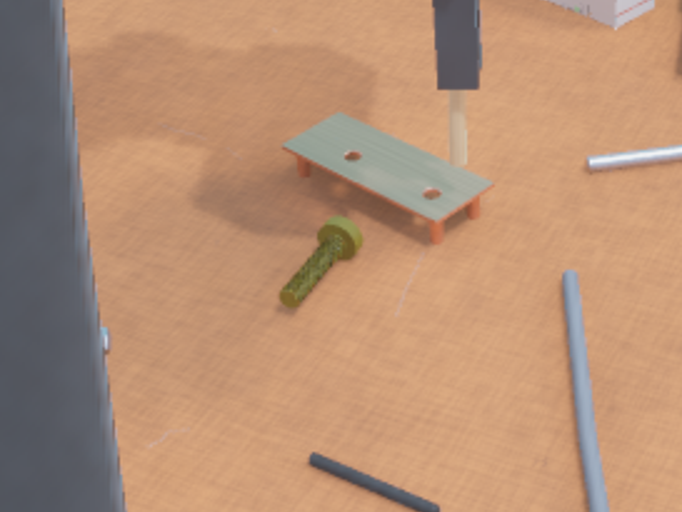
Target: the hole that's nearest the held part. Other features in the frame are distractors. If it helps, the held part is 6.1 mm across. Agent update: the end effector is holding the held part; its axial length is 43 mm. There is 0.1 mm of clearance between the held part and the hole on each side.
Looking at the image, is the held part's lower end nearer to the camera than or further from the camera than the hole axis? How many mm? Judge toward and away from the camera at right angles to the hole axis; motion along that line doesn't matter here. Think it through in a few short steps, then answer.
Lower end at (458, 162), hole at (431, 193)
Gap along the axis ≈ 13.9 mm
Pushed straight in, it lands at (459, 195)
Its miss has a component of 3.6 px nearer to the camera
Scale that way ≈ 1.6 px/mm
Offset = 3.6 / 1.6 = 2.2 mm
=> 2.2 mm nearer
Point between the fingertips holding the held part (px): (460, 79)
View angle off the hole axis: 56 degrees
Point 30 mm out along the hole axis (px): (428, 120)
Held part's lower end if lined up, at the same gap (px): (430, 160)
